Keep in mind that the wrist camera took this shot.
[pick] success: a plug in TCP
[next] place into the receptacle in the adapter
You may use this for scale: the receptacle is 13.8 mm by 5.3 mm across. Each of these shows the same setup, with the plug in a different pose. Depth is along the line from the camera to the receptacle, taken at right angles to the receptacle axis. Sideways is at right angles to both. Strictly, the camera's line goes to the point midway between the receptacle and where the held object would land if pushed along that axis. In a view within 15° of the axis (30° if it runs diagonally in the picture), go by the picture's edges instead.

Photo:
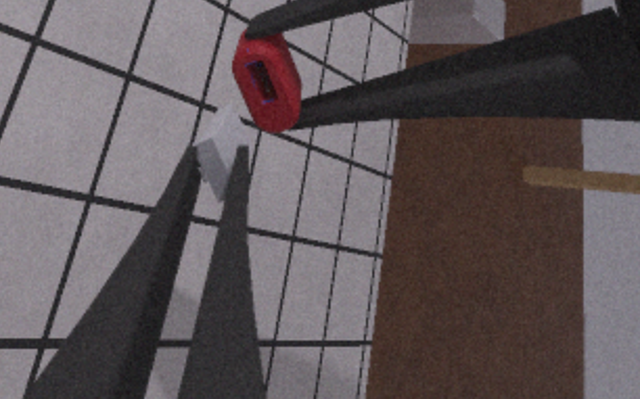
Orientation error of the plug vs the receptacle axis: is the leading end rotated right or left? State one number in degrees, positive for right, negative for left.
5
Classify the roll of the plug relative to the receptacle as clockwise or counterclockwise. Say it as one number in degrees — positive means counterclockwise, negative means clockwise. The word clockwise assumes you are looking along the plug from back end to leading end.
5
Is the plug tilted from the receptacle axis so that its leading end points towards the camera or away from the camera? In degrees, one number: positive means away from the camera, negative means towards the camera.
11
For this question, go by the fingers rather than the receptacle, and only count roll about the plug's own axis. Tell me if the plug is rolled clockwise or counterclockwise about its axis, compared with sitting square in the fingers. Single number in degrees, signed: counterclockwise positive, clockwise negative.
26
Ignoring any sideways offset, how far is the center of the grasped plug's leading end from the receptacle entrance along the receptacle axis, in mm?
21.9 mm

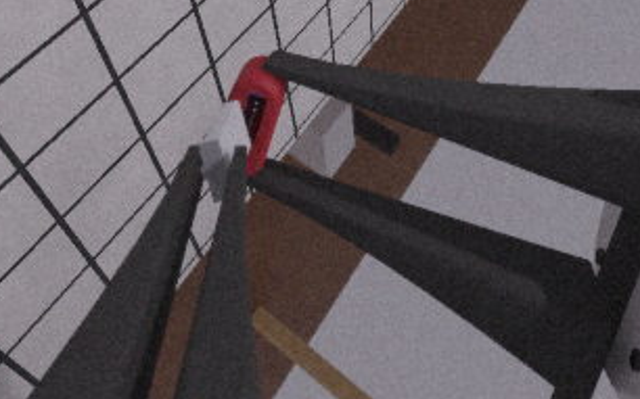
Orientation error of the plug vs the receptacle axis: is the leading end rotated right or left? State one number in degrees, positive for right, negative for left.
1
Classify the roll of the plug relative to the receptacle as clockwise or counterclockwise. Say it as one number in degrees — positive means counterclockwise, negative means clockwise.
31
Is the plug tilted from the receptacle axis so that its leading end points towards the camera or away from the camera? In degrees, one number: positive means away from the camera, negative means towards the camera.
1
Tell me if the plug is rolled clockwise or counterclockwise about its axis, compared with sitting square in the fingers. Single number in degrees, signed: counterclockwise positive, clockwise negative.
15
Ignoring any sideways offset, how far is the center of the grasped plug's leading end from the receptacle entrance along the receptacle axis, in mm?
5.0 mm

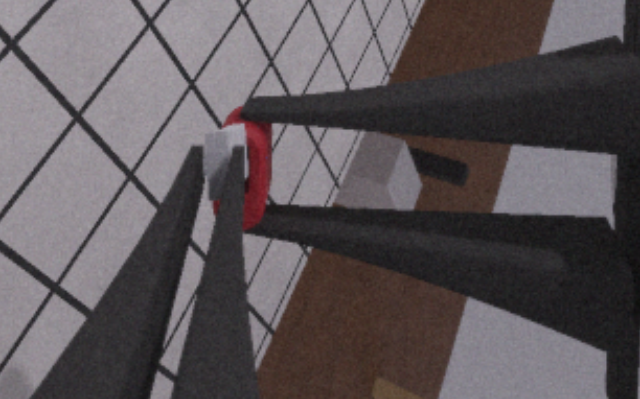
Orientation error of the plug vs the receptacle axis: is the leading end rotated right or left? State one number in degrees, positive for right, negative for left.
8
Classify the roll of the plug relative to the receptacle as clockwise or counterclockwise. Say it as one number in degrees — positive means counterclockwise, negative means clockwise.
9
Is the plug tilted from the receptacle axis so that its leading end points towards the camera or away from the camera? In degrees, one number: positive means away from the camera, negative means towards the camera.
15
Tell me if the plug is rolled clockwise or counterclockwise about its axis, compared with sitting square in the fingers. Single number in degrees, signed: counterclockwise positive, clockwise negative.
7
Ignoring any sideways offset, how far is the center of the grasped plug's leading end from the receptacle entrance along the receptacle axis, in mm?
9.0 mm

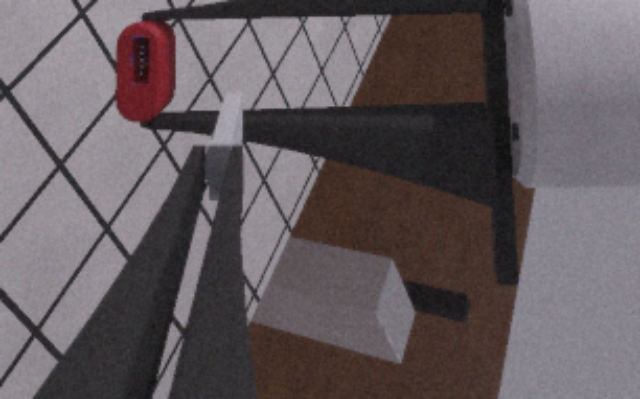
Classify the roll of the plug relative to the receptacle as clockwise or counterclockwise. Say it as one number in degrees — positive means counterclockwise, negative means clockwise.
-3
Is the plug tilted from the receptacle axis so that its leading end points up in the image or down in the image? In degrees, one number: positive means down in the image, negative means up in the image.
-22
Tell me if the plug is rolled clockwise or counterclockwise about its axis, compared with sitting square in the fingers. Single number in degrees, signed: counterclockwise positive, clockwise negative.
0
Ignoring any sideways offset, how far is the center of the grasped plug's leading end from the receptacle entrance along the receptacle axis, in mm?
30.1 mm

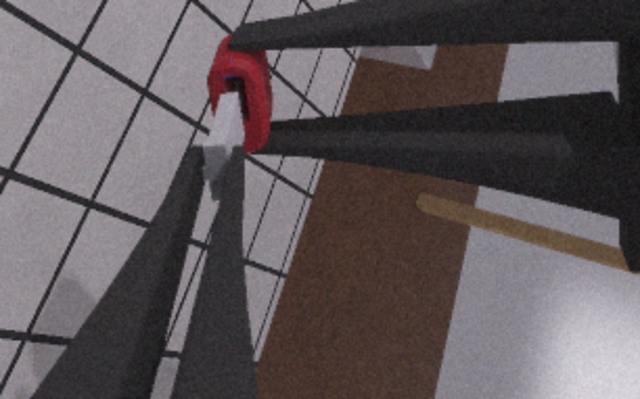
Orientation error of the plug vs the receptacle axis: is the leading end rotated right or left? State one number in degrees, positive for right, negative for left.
0
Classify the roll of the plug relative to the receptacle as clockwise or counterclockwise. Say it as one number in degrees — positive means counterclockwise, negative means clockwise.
0
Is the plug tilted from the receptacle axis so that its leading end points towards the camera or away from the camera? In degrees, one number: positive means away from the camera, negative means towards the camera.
0
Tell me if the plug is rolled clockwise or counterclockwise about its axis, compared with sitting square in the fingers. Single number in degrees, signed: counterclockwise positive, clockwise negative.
8
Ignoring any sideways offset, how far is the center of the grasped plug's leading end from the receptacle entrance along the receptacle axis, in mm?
6.6 mm

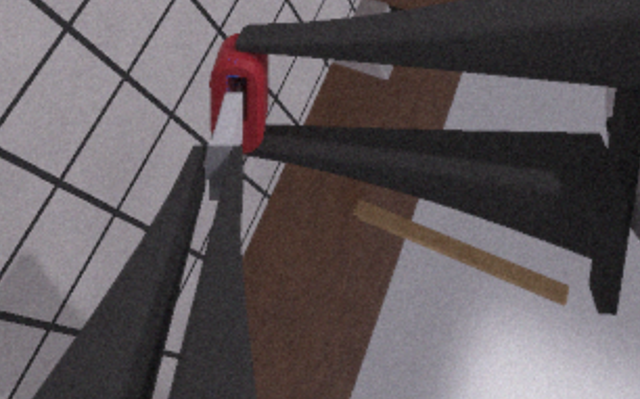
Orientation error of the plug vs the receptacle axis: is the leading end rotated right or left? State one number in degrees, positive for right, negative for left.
0
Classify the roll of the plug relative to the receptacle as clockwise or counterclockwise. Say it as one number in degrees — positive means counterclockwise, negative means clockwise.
0
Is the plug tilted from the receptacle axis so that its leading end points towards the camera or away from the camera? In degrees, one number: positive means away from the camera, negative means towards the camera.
0
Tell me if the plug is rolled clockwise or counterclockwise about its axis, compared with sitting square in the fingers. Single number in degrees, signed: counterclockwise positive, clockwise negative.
0
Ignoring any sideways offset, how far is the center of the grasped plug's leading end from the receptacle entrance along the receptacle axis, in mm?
6.7 mm

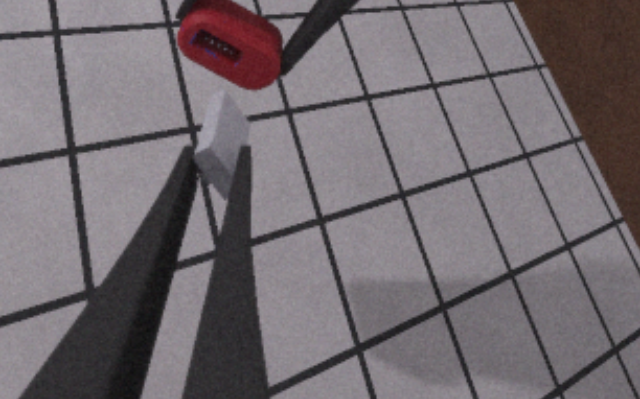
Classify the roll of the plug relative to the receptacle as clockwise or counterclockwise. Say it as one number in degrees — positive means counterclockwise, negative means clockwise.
-28
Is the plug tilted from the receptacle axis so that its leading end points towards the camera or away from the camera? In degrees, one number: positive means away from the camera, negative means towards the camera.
-6
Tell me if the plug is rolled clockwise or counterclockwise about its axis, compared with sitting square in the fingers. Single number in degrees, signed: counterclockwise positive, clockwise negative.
30
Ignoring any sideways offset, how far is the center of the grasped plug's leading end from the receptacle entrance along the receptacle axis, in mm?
9.1 mm

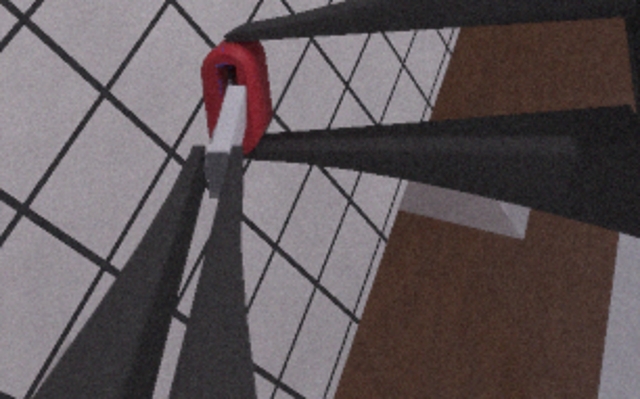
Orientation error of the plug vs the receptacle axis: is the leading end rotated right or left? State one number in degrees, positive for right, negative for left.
-4
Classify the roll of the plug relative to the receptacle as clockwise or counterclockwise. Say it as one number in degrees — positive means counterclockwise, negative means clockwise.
-11
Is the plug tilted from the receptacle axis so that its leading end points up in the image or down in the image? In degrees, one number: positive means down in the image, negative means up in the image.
-22
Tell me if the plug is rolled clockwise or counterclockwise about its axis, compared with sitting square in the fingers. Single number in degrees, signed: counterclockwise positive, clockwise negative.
-1
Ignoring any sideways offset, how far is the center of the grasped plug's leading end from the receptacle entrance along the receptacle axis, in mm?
5.6 mm
